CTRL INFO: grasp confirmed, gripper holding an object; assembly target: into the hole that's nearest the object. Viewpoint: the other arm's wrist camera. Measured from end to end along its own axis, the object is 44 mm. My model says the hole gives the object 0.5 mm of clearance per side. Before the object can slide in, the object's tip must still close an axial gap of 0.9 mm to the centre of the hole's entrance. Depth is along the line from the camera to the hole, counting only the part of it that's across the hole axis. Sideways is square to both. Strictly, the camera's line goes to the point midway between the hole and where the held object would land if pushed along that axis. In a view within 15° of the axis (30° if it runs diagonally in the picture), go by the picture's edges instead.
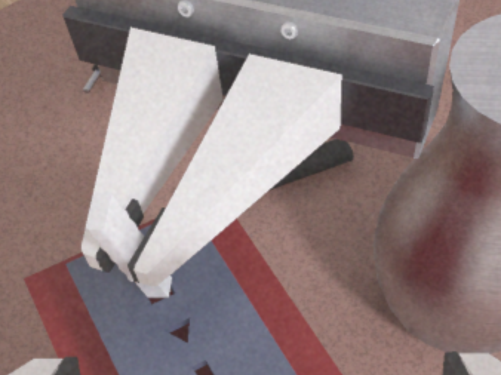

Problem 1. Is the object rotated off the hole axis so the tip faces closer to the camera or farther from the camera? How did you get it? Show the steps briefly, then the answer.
Tip at (160, 287)
30 mm back along its center line: (121, 239)
If it were straight, that would be at (136, 227)
The difference has a component of 5.0 px closer to the camera
At about 2.97 px/mm, that's 5.0 / 2.97 = 1.7 mm
Its tail end leans asin(1.7 / 30) = 3° that way, so its tip points farther from the camera
=> farther

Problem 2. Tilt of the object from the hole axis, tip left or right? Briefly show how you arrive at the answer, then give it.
Tip at (160, 287)
30 mm back along its center line: (121, 239)
If it were straight, that would be at (136, 227)
The difference has a component of 18.4 px left
At about 3.84 px/mm, that's 18.4 / 3.84 = 4.8 mm
Its tail end leans asin(4.8 / 30) = 9° that way, so its tip points right
=> right

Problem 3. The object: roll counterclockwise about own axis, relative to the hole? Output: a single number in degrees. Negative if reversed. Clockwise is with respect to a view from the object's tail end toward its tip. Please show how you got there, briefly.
Across its tip, its midline runs from (150, 287) to (170, 288)
Matched to the hole, that would run from (150, 293) to (169, 282)
So it's rolled about 36° clockwise
=> -36

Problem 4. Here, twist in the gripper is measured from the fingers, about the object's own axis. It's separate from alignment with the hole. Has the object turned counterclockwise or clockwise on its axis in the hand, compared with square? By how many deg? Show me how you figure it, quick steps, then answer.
Across its tip, its midline runs from (150, 287) to (170, 288)
Square in the fingers, that would run from (150, 285) to (169, 290)
So it's rolled about 16° counterclockwise
=> counterclockwise, 16 degrees

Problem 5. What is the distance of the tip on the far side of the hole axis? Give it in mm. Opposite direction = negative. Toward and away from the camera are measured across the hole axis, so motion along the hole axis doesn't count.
-0.4
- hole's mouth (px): (157, 289)
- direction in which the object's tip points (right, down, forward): [0.18, 0.38, 0.91]
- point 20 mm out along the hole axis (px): (142, 251)
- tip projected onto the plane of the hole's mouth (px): (160, 289)
